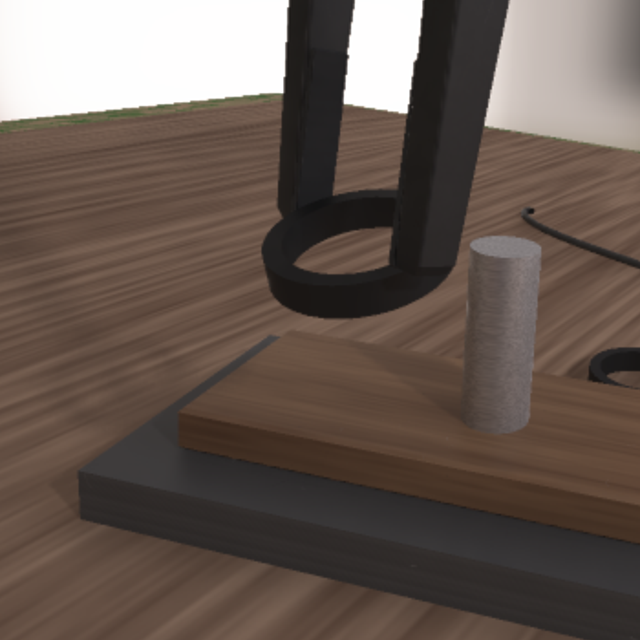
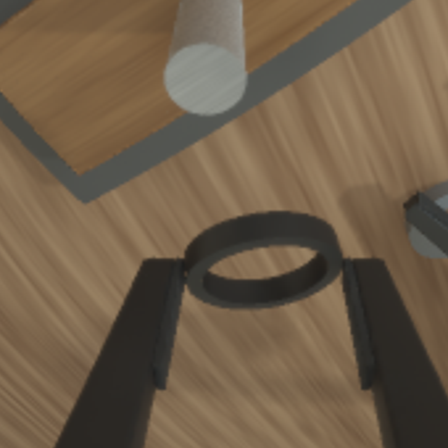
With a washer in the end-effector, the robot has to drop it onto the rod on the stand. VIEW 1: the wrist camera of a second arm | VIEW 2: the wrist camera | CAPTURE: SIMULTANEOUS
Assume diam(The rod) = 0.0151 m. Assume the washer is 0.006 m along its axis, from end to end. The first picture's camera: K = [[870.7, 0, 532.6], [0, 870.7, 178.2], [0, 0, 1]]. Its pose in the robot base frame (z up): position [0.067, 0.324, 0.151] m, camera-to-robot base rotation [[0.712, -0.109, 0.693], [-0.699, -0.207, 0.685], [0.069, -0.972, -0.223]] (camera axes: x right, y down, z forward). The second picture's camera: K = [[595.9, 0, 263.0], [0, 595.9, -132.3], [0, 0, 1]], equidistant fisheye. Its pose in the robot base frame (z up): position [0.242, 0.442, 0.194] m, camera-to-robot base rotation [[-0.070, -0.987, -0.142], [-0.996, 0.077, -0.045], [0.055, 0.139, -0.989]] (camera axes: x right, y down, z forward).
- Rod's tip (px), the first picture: (505,246)
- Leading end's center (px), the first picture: (364,265)
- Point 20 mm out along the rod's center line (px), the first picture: (511,153)
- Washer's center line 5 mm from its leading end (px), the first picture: (359,240)
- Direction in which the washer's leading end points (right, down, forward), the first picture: [0.06, 0.89, 0.45]
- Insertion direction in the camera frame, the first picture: [-0.07, 0.97, 0.22]
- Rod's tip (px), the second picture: (205,80)
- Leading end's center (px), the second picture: (261,251)
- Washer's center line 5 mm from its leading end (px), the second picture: (264,271)
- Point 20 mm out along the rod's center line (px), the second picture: (200,140)
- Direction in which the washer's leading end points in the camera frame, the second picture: [-0.15, -0.38, 0.91]
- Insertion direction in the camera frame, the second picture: [-0.06, -0.14, 0.99]
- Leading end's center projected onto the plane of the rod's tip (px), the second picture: (259,234)
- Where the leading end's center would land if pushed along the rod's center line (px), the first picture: (363,295)
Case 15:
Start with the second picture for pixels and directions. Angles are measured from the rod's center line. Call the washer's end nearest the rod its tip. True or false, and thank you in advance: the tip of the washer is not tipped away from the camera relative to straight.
True
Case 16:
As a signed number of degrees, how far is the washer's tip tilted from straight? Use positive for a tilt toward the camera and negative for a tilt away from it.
+15°
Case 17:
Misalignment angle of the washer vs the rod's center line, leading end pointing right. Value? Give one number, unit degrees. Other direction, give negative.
-6
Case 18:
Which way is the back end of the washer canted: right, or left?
It's canted right.
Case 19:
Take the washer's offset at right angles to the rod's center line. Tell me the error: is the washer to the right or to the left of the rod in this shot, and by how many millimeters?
To the right, 10.1 millimeters
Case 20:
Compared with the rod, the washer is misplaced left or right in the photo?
Right
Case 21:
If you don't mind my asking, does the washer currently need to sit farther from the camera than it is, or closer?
closer
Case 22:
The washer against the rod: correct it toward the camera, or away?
toward the camera
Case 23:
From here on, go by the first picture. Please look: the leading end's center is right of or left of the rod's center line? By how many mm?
26.5 mm left
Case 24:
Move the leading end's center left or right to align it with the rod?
Right
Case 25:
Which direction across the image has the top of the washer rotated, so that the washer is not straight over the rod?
Left
